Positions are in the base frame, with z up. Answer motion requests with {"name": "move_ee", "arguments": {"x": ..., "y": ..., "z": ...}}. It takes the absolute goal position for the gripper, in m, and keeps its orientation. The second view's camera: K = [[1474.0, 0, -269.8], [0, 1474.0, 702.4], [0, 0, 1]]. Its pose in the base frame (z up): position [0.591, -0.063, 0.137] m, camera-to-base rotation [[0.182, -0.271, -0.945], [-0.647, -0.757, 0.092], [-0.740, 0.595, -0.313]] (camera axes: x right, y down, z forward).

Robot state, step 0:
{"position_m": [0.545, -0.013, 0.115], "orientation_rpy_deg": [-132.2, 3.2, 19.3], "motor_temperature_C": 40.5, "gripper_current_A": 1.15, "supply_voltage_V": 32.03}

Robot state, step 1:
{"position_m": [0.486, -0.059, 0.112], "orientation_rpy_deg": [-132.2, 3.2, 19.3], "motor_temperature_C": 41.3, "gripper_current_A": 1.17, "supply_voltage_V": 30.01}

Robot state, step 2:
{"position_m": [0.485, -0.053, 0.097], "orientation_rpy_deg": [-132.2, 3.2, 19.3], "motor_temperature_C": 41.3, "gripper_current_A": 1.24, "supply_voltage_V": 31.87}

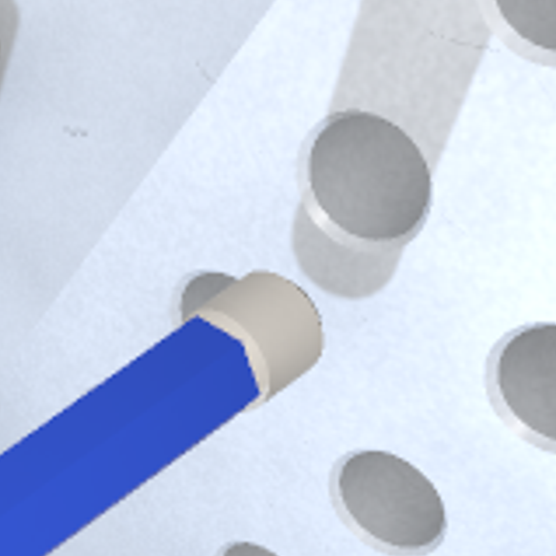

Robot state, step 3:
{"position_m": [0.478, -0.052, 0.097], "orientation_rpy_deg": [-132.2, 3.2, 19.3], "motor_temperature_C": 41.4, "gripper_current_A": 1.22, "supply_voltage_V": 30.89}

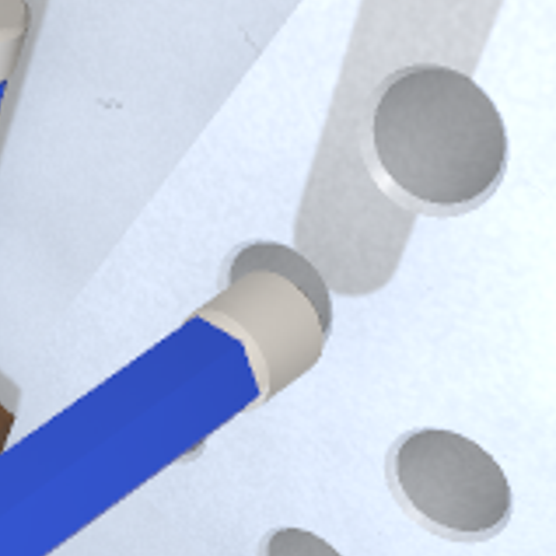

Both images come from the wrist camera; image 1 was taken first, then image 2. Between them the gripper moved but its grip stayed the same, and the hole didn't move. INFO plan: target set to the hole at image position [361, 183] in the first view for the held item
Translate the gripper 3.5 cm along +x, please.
{"name": "move_ee", "arguments": {"x": 0.513, "y": -0.052, "z": 0.097}}

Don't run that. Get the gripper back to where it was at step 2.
{"name": "move_ee", "arguments": {"x": 0.485, "y": -0.053, "z": 0.097}}
